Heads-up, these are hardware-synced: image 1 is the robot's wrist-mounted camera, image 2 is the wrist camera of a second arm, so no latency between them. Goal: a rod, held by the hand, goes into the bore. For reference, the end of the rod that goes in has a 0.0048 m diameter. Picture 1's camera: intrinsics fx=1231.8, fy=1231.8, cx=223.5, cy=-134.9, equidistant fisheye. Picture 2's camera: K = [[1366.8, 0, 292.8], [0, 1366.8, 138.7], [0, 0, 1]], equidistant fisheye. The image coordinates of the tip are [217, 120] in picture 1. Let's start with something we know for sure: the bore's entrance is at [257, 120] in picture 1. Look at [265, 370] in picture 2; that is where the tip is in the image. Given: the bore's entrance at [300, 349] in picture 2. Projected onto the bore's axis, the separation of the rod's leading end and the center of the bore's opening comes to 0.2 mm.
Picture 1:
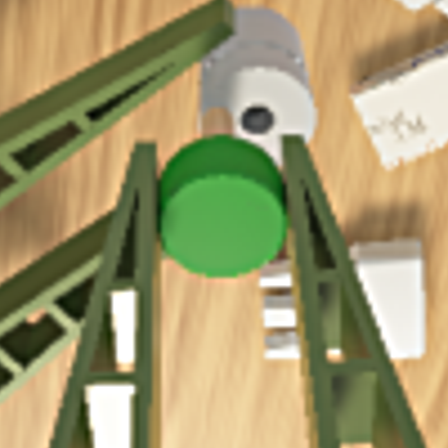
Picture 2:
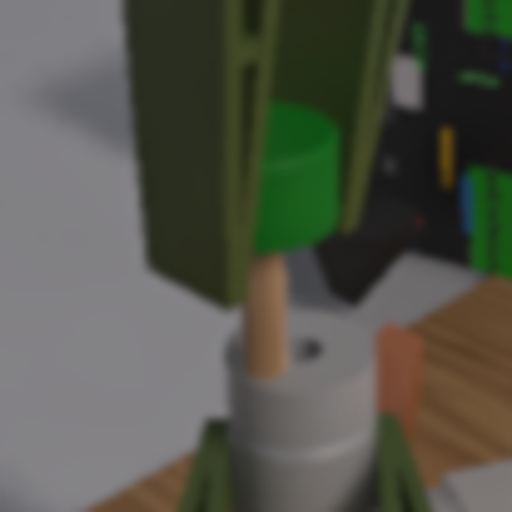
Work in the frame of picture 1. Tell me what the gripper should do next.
Move the rod 0.57 cm to the right and 0.06 cm further from the camera. Then guide it straight in.
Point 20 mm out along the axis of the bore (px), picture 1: [265, 193]
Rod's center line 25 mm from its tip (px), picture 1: [222, 214]
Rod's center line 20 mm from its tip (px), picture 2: [259, 205]
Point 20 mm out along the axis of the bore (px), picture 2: [295, 187]
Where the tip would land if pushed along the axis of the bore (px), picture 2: [265, 371]
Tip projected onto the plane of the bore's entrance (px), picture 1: [217, 119]
